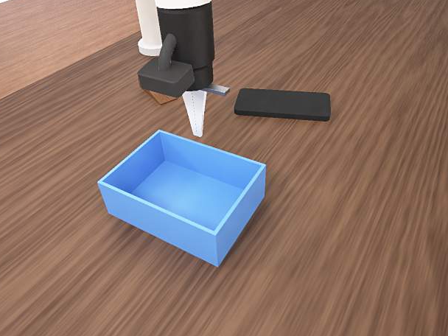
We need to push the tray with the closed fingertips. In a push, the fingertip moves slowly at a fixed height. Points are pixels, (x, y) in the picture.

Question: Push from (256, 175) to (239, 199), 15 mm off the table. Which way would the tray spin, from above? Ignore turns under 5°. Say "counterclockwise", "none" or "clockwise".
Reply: clockwise

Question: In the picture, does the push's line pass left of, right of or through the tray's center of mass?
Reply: Right of it

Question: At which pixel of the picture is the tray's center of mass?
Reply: (185, 194)
